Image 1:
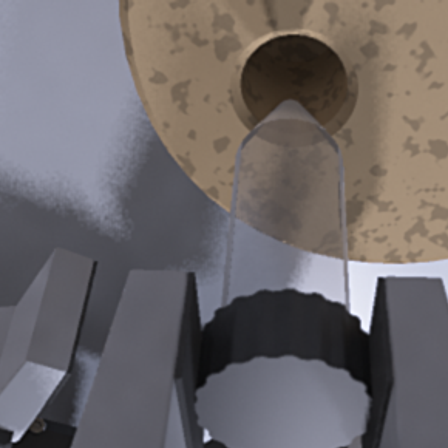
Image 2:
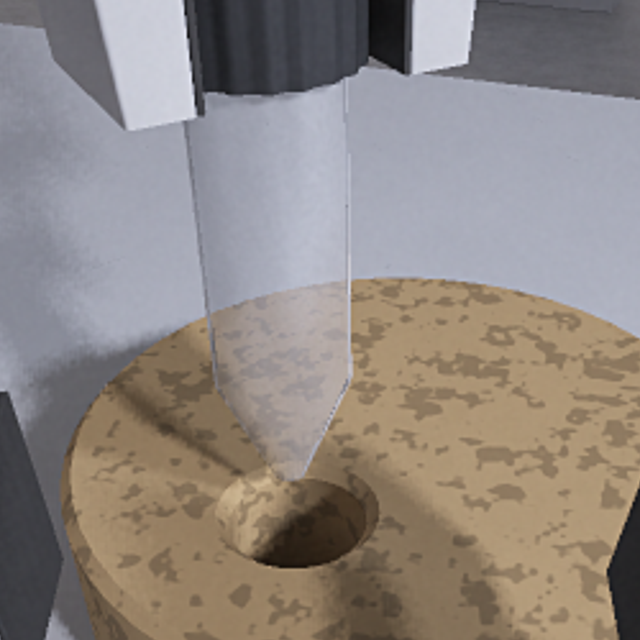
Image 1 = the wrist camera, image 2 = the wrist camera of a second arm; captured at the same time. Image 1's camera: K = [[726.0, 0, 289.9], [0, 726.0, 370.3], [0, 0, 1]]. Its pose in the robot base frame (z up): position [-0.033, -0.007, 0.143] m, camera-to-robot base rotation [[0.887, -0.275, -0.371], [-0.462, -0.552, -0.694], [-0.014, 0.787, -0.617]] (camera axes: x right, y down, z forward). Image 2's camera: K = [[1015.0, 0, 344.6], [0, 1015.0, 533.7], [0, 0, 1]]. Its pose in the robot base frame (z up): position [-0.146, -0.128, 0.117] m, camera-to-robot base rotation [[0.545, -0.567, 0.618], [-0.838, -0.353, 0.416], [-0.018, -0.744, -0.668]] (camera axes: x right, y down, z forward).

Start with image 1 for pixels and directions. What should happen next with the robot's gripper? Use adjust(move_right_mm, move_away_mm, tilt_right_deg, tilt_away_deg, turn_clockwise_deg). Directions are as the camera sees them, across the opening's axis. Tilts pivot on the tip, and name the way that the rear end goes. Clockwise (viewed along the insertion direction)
adjust(0.5, 0.5, 0, 0, 0)

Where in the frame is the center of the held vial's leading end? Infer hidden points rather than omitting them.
(290, 111)

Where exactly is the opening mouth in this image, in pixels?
(293, 92)

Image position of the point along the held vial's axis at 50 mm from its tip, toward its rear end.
(284, 346)

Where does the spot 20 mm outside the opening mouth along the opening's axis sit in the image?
(292, 164)

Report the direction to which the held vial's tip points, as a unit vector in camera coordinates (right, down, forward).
[0.01, -0.79, 0.61]

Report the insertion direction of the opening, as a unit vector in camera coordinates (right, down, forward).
[0.01, -0.79, 0.62]

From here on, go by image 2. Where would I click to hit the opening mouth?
(297, 511)

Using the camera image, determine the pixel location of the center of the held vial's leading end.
(289, 471)

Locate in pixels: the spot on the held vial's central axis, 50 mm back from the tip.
(262, 60)

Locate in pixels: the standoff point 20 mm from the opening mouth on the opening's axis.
(289, 384)

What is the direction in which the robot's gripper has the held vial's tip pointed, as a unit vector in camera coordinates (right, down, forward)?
[0.02, 0.74, 0.67]

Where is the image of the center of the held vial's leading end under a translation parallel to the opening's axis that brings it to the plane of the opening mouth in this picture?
(292, 510)

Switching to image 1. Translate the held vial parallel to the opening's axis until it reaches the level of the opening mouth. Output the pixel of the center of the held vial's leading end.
(290, 89)
